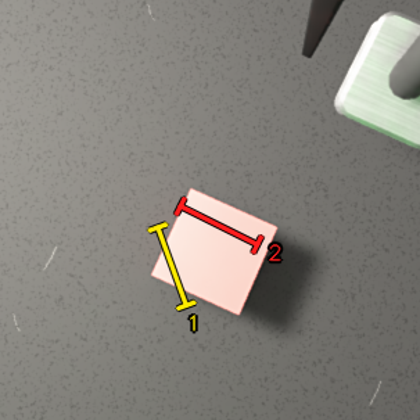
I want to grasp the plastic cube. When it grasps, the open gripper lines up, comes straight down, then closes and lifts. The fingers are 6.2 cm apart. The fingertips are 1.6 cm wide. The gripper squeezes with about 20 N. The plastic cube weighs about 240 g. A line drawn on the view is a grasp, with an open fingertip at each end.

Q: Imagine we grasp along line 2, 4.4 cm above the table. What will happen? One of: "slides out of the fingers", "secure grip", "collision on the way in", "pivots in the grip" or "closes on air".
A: collision on the way in
